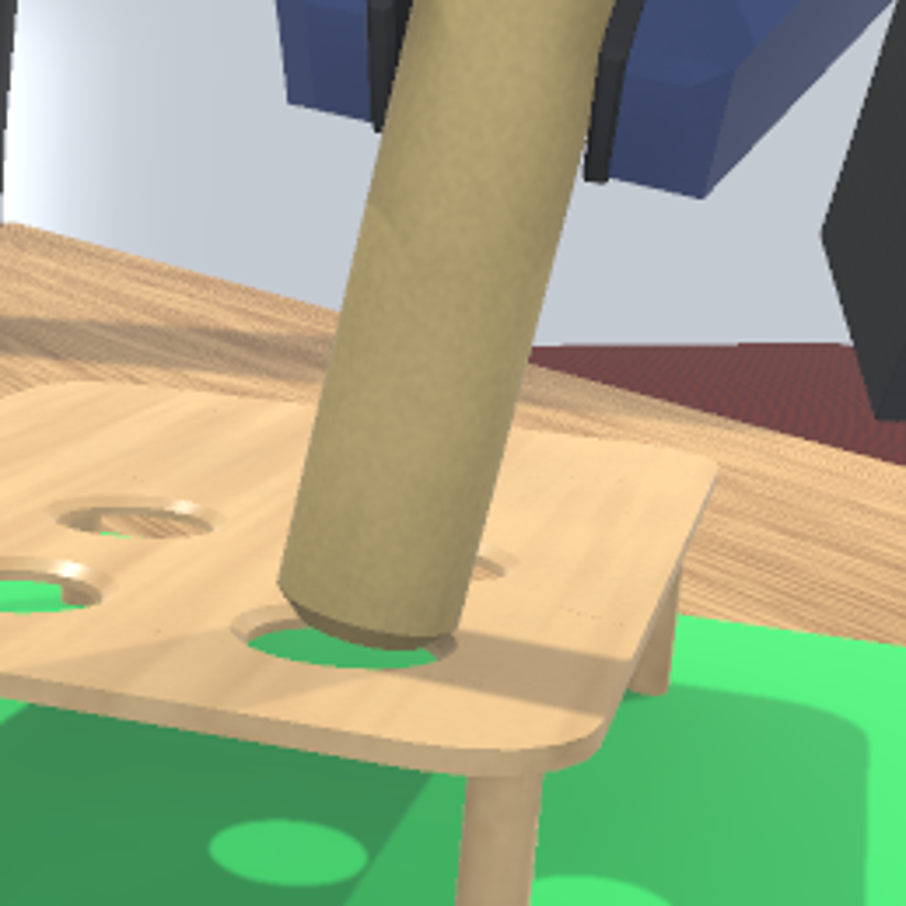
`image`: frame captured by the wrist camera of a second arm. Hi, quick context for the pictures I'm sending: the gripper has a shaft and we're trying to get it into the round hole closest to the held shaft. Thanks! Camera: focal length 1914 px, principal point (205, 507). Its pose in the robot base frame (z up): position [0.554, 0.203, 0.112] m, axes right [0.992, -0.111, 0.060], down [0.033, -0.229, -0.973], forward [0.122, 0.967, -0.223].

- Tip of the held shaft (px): (361, 625)
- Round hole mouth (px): (343, 633)
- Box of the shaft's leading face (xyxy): [296, 601, 426, 651]
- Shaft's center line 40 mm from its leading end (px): (492, 101)
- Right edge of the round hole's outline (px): (440, 642)
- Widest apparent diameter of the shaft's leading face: 134 px
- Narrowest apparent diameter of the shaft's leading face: 38 px
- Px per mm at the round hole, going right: 13.1
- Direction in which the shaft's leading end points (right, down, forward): [-0.21, 0.95, 0.25]
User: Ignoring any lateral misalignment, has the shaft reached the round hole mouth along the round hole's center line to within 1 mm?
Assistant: Yes
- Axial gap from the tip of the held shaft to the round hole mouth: 0.9 mm
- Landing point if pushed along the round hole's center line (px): (360, 637)
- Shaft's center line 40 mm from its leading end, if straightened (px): (405, 88)
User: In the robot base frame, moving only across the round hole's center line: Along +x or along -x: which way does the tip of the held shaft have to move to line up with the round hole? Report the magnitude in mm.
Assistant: -x, 1.2 mm
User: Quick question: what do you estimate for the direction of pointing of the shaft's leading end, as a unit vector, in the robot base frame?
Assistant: [-0.15, 0.05, -0.99]
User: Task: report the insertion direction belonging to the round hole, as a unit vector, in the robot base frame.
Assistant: [0.00, 0.00, -1.00]
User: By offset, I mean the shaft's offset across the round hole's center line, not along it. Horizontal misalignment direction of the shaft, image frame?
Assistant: right
